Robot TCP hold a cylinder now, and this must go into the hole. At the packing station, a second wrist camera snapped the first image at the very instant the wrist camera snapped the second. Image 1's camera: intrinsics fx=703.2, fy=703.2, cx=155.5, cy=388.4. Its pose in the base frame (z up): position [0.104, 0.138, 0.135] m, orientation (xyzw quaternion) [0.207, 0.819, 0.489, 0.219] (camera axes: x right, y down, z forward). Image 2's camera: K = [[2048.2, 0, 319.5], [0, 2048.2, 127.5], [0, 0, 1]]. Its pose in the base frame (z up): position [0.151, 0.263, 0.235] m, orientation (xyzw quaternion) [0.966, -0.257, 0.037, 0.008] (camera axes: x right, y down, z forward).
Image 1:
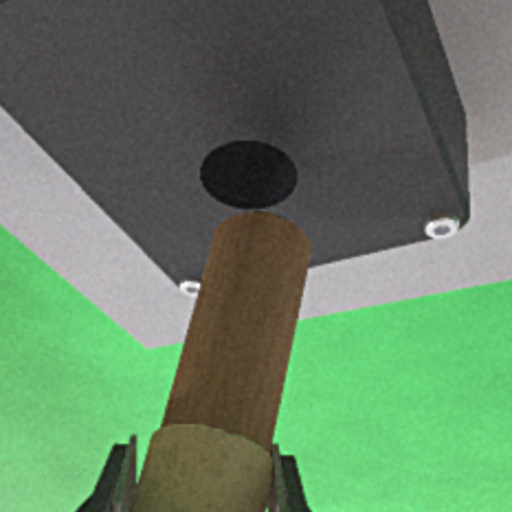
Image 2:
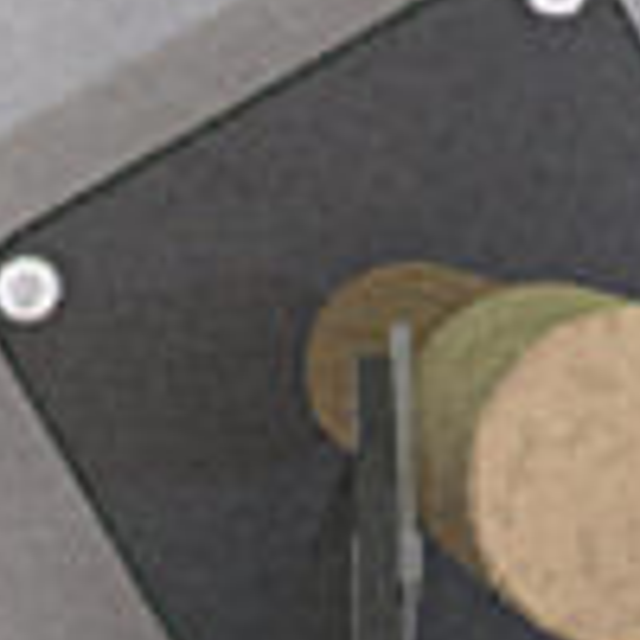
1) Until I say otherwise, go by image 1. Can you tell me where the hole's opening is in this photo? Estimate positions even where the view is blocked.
(248, 177)

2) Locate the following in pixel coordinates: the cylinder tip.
(264, 237)

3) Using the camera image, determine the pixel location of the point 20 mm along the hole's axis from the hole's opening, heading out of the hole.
(237, 258)

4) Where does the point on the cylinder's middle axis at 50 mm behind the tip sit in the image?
(206, 476)

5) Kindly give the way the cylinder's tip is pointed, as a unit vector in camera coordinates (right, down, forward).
[0.25, -0.88, 0.41]

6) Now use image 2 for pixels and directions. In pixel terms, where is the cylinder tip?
(403, 363)

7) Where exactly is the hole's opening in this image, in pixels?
(434, 379)

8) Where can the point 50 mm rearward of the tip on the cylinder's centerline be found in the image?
(561, 443)

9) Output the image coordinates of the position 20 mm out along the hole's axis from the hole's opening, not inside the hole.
(463, 406)

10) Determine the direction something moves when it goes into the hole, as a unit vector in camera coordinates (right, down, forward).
[-0.07, 0.00, 1.00]

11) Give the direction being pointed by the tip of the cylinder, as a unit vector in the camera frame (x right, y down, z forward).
[-0.18, 0.01, 0.98]

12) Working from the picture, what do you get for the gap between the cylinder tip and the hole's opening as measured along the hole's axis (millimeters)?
12.2 mm

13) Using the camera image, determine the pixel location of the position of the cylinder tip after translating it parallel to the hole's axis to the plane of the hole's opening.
(389, 350)

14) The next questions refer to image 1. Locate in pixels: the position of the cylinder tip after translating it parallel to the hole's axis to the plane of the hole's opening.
(269, 189)

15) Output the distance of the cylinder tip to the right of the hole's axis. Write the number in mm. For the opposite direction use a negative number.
+4.5

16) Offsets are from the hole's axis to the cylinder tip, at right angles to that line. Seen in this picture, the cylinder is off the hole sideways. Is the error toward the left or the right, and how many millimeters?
Toward the right, 4.5 mm

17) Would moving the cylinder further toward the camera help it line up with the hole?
Yes

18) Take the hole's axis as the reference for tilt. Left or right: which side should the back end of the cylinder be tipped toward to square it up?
Right

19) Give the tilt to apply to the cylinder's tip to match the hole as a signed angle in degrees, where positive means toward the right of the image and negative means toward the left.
-6°

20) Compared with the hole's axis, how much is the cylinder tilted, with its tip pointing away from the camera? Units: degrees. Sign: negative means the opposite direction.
0

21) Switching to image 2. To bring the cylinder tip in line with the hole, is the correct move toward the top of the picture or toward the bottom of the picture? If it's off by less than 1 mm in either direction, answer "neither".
down

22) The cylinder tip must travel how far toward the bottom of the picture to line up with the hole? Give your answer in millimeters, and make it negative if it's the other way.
+3.0

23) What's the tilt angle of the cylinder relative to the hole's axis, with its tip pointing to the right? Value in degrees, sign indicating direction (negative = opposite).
-6
